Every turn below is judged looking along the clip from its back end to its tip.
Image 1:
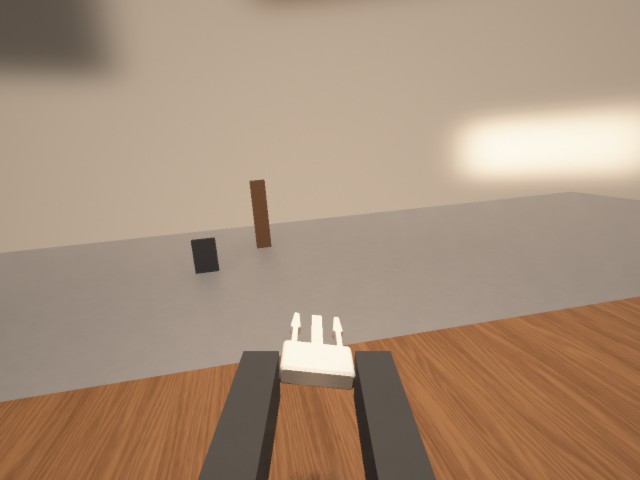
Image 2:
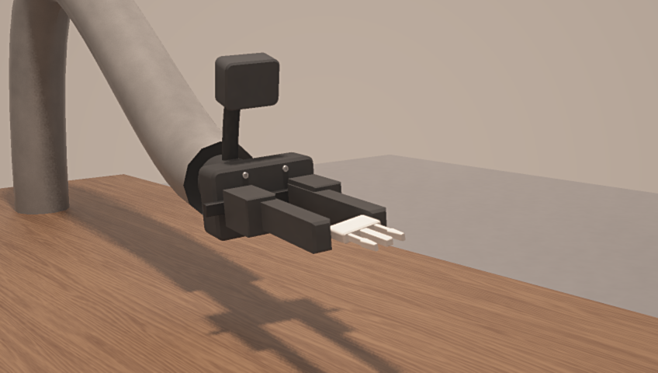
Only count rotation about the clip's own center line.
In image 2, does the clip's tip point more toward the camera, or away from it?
toward
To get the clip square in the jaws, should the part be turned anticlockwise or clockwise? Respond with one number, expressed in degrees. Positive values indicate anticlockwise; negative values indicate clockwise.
7
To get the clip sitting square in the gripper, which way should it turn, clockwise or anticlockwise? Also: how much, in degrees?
anticlockwise, 7°
